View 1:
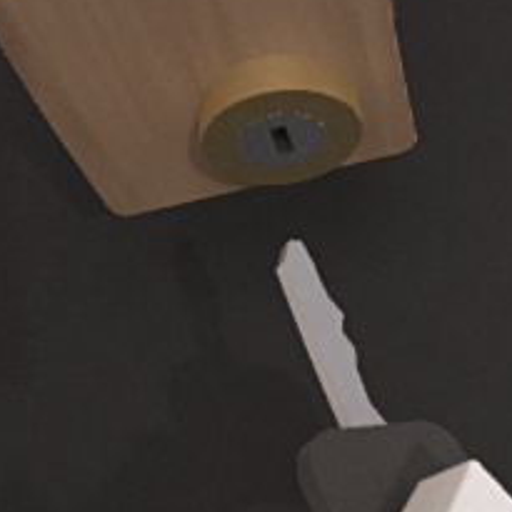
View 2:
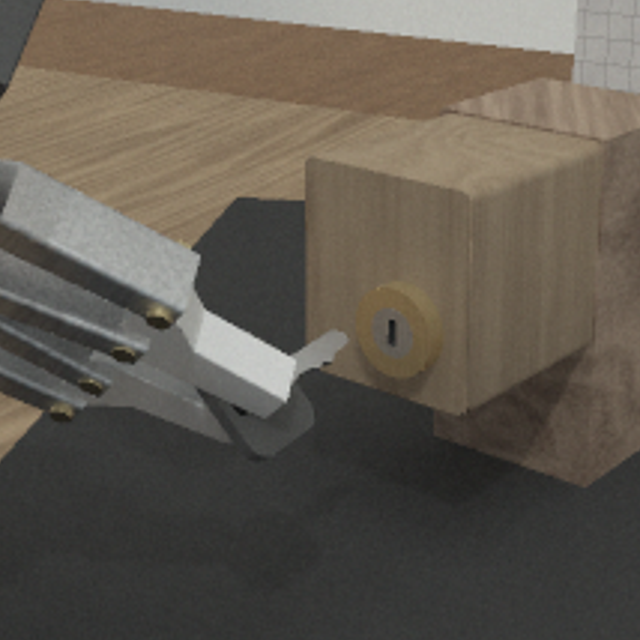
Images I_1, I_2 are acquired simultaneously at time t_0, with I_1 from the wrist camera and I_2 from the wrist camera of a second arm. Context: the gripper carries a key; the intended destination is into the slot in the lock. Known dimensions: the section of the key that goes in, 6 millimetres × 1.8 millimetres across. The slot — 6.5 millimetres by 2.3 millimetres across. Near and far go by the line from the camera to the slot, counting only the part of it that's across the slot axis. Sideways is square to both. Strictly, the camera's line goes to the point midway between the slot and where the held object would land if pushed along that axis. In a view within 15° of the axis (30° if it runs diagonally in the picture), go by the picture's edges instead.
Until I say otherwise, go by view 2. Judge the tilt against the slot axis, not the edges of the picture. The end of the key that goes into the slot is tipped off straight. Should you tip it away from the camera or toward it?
toward

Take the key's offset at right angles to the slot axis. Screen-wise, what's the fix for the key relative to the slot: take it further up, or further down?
Take it further down on the screen.

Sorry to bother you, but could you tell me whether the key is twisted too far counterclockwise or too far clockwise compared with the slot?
Counterclockwise

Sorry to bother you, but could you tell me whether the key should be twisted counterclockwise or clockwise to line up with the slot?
Clockwise

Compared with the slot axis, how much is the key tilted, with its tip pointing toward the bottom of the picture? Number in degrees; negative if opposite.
-6

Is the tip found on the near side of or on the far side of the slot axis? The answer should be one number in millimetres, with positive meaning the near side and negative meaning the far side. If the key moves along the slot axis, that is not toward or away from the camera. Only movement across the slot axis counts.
2
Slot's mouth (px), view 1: (282, 140)
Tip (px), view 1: (291, 245)
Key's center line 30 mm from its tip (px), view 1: (392, 478)
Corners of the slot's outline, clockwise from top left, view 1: (268, 128), (285, 125), (295, 151), (279, 155)
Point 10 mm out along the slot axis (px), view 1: (292, 209)
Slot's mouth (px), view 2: (392, 333)
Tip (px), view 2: (344, 338)
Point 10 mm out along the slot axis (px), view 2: (364, 345)
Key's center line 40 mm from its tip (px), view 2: (243, 404)
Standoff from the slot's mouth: 17 mm
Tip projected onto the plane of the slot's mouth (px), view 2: (391, 317)
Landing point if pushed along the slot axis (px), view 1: (273, 125)

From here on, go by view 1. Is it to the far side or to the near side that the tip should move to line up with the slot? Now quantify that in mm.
Far side, 4 mm

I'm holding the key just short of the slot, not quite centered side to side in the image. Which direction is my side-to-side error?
Leftward.

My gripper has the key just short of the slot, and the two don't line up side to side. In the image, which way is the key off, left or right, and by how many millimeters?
Left, 1 mm
